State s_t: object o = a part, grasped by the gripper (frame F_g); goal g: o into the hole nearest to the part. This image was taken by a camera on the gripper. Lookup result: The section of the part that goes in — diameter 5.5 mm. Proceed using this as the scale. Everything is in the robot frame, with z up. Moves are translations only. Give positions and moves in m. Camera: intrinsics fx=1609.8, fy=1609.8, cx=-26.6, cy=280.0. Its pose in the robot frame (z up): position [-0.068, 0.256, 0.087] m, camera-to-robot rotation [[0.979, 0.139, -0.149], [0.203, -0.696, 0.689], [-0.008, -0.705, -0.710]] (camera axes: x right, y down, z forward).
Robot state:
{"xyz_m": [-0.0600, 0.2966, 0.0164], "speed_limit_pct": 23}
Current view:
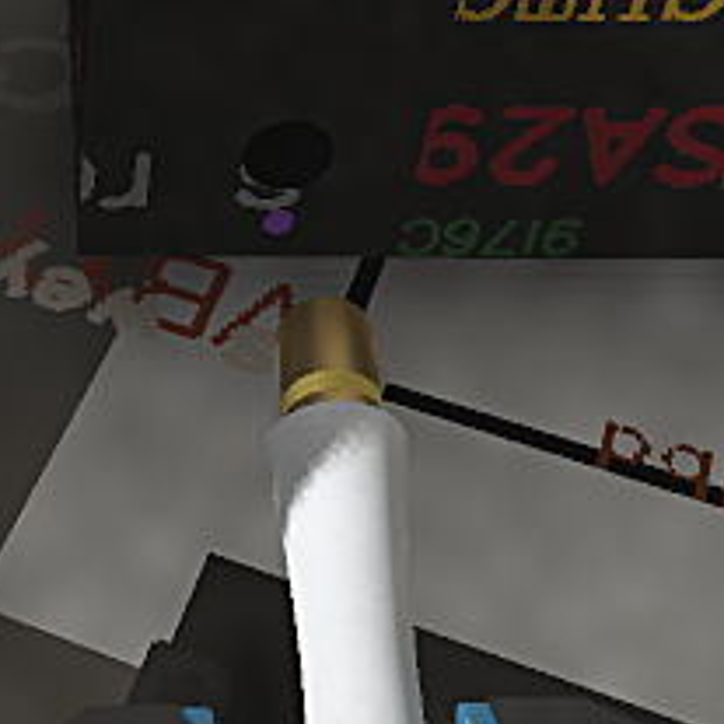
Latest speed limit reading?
23%

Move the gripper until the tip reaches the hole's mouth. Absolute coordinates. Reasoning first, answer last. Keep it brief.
Now at [-0.0600, 0.2966, 0.0164]
Move by [-0.0029, 0.0184, -0.0028]
x: -0.0600 - 0.0029 = -0.0629
y: 0.2966 + 0.0184 = 0.3150
z: 0.0164 - 0.0028 = 0.0136
=> [-0.0629, 0.3150, 0.0136]

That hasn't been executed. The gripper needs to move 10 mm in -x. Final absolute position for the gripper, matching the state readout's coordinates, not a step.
[-0.0700, 0.2966, 0.0164]
